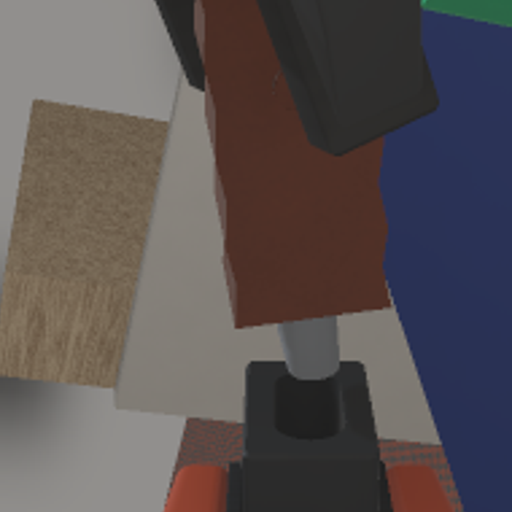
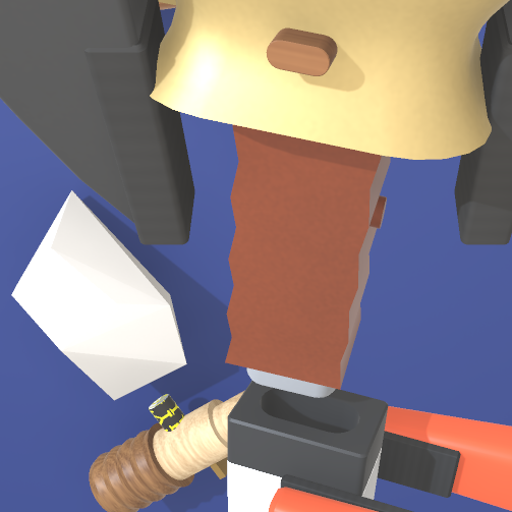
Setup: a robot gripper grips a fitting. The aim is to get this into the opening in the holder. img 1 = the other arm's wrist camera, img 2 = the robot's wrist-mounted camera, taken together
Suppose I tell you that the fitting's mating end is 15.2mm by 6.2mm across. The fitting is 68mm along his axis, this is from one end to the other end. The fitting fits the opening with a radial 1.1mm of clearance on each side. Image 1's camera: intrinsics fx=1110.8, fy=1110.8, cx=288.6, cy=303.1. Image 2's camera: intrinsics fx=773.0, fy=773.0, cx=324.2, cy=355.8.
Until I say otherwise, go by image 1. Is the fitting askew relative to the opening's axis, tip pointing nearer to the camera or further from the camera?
Further
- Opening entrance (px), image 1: [308, 403]
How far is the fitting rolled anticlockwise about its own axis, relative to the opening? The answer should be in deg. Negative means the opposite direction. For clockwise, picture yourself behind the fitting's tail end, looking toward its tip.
6
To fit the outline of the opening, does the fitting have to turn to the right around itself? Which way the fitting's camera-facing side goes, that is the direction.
No
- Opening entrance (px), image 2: [309, 409]
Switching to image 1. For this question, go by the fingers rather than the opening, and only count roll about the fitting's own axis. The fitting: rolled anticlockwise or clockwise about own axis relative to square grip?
Clockwise
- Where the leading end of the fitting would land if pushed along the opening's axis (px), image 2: [290, 404]
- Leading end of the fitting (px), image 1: [308, 349]
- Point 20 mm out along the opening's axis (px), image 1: [310, 243]
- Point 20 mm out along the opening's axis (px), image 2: [317, 310]
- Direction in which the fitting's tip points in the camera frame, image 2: [-0.11, 0.73, 0.67]
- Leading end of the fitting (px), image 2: [291, 379]
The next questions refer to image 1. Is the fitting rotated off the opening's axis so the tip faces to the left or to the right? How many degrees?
Right, 5°
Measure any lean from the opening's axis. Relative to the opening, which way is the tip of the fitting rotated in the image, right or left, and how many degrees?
Right, 5 degrees
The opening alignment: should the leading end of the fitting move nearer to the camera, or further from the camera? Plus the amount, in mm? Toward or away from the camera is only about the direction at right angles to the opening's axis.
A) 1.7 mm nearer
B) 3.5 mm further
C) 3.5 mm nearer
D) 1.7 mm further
C
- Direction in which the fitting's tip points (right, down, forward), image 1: [0.08, 0.89, 0.45]
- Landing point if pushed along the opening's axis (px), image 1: [307, 390]
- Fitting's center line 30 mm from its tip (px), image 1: [287, 106]
